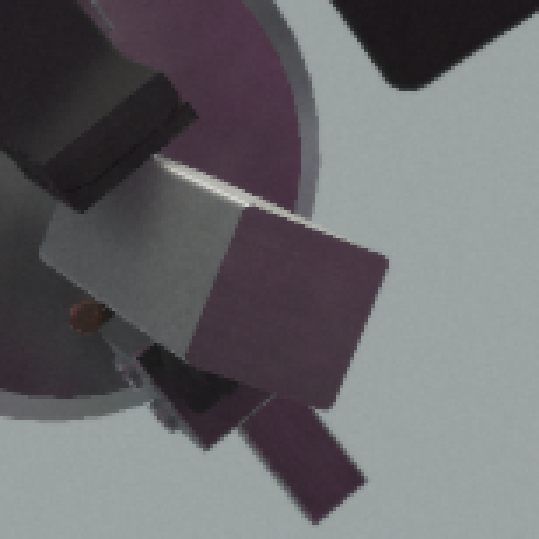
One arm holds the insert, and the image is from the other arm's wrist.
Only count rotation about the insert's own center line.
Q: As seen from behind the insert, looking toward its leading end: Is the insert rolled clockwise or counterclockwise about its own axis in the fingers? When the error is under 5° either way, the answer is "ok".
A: clockwise
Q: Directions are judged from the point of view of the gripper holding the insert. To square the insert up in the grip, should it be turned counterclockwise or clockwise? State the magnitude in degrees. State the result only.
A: 31° counterclockwise
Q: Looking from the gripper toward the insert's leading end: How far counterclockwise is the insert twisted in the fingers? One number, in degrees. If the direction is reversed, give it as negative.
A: -31
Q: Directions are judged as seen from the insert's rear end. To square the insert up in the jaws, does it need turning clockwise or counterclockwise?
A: counterclockwise
